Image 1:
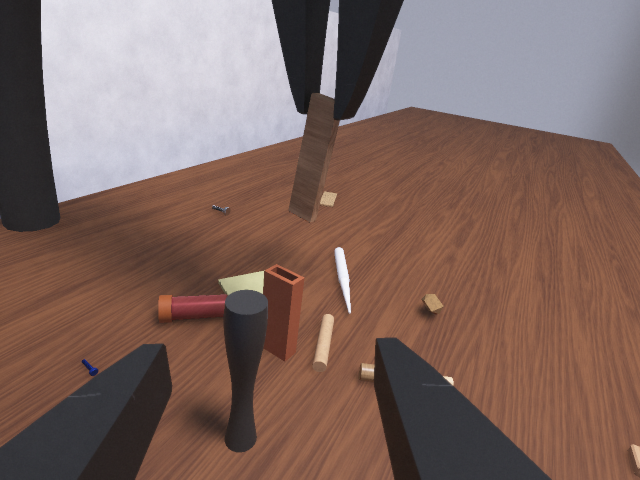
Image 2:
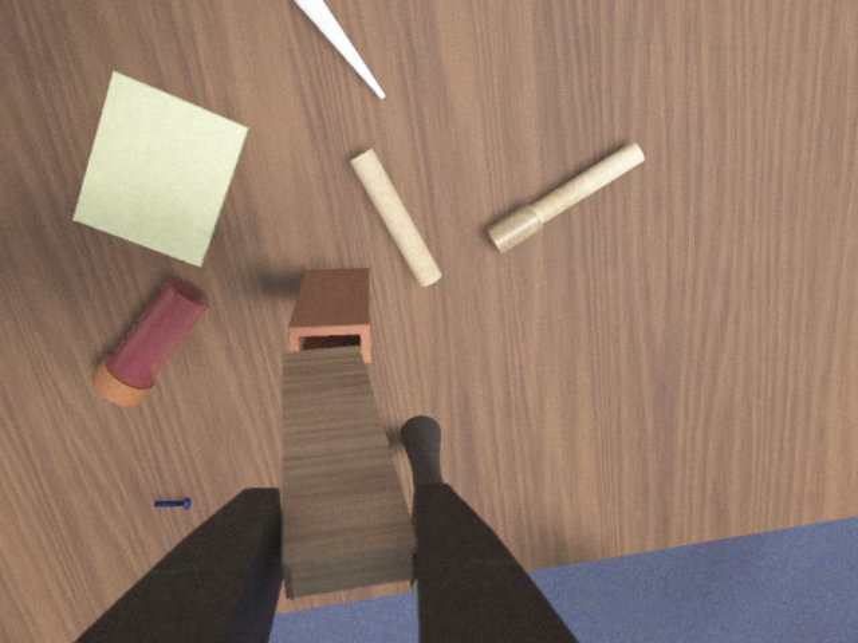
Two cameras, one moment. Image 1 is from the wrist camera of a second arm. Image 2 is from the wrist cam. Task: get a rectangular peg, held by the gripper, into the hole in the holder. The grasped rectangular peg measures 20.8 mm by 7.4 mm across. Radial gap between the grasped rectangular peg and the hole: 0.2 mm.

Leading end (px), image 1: (301, 216)
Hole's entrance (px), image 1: (284, 273)
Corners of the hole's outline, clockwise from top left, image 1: (270, 270), (276, 266), (298, 277), (292, 281)
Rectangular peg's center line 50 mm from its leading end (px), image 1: (316, 151)
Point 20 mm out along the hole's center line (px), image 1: (286, 250)
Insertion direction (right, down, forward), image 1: [-0.12, 0.89, 0.44]
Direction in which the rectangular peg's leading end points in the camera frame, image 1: [-0.21, 0.84, 0.50]
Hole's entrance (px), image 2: (330, 345)
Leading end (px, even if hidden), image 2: (322, 359)
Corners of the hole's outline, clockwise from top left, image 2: (297, 336), (360, 333), (361, 355), (299, 357)
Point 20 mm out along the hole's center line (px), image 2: (326, 369)
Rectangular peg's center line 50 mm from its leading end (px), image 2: (335, 455)
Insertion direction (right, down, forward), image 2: [-0.08, -0.34, 0.94]
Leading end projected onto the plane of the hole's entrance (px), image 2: (330, 308)
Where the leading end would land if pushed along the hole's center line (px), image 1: (296, 267)
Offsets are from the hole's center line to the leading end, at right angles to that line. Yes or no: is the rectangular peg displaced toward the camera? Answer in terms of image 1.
No
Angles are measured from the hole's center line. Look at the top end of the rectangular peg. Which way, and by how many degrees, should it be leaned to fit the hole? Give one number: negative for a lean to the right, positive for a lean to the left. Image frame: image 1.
+6°
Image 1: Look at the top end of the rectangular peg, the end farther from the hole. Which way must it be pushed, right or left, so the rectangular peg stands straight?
Left
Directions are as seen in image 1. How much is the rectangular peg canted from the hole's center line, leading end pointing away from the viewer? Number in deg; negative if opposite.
+4
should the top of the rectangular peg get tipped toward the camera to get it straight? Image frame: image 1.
no
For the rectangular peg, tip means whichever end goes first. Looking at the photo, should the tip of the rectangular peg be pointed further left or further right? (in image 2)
It should be pointed further right.
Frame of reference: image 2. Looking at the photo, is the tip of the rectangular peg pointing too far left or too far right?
It's pointing too far left.
